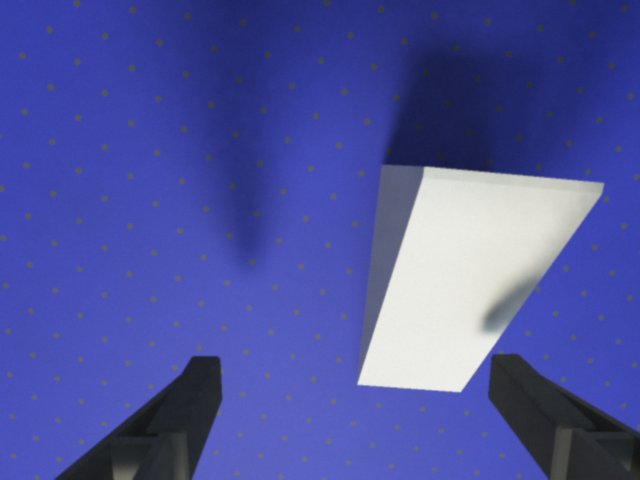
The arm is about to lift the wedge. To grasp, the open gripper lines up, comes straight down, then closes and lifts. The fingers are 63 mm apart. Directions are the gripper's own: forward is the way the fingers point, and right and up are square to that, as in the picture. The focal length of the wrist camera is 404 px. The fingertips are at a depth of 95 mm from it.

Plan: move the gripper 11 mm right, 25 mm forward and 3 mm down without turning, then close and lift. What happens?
It's held firmly, and lifts cleanly.

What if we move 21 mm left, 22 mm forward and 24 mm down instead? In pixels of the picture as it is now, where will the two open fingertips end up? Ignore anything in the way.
(172, 414) and (383, 412)

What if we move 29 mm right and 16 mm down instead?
(345, 438) and (601, 435)
